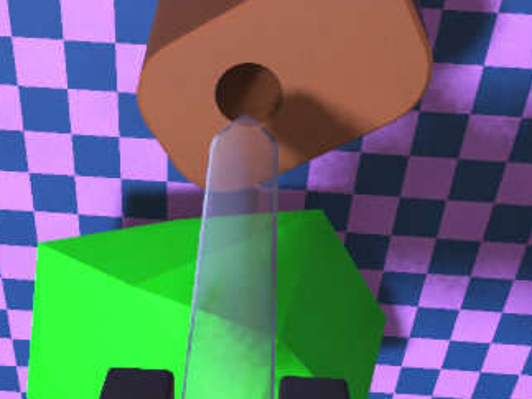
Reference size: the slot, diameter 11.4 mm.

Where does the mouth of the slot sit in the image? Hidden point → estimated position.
(248, 95)

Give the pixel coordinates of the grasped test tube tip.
(246, 121)

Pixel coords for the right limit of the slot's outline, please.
(282, 97)

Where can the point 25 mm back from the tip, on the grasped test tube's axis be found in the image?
(240, 213)

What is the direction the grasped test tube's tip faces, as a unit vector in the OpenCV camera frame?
[0.07, -0.72, 0.69]

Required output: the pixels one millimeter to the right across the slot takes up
5.9

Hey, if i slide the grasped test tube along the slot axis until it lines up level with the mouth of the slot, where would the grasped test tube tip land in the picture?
(248, 89)

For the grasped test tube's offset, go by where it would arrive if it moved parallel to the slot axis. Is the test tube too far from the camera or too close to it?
Too close to the camera, by 1 mm.

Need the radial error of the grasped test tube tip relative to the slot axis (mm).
1

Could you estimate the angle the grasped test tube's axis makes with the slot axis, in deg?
0
